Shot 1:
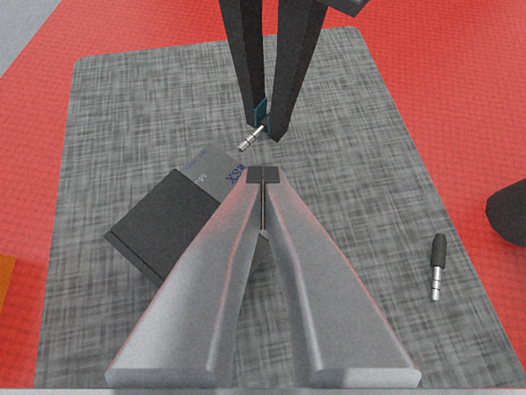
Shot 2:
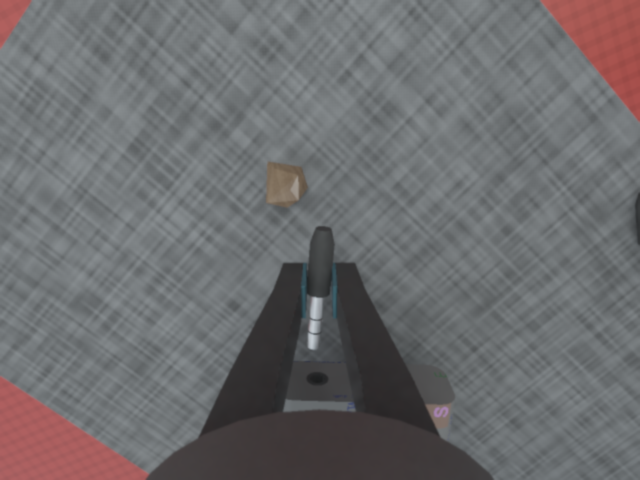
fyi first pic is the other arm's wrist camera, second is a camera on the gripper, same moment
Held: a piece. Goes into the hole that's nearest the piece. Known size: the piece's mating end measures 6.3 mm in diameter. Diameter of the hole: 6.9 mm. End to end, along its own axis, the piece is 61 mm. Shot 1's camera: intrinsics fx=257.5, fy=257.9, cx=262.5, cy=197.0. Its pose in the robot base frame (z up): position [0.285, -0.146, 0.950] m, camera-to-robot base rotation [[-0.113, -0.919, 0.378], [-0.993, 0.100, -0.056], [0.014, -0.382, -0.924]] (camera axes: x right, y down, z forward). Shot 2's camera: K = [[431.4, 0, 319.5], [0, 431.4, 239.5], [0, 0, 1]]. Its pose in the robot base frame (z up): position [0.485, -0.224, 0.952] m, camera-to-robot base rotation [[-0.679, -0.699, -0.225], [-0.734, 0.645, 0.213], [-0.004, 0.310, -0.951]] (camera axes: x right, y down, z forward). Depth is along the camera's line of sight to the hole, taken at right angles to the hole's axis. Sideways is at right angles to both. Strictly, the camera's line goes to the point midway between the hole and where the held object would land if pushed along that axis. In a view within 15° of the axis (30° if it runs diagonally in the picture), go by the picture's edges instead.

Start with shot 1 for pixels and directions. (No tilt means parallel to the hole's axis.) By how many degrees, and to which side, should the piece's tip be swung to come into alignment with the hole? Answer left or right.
2 degrees, right
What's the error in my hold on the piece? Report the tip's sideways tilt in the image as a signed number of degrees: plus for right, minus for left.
-2°
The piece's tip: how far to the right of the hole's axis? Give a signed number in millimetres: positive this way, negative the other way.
-1
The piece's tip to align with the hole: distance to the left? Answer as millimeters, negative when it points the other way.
-1
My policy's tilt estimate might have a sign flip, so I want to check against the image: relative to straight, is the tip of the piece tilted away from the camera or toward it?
The tip is tilted away from the camera.
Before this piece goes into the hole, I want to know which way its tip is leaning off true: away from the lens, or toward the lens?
Away from the lens
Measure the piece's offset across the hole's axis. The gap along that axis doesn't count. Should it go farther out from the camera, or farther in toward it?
Farther in toward the camera, 3 mm.
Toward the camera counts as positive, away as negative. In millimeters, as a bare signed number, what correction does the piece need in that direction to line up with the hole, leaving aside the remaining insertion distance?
3
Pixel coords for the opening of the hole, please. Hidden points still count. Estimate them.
(228, 164)
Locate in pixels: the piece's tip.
(239, 150)
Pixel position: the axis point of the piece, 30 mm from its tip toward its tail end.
(262, 127)
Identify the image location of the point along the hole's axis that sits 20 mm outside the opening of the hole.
(244, 147)
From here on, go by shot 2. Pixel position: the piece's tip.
(313, 347)
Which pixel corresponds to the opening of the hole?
(317, 378)
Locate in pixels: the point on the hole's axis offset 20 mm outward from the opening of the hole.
(318, 343)
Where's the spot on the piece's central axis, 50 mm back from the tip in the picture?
(321, 252)
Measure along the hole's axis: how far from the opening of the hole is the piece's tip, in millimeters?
17 mm
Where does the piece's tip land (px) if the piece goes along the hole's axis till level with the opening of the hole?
(312, 376)
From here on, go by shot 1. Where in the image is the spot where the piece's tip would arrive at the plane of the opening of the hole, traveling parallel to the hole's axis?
(225, 164)
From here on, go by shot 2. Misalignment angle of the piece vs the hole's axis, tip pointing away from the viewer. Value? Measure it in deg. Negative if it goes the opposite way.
2
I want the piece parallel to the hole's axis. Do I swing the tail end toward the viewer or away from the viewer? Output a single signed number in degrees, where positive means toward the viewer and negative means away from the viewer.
-2
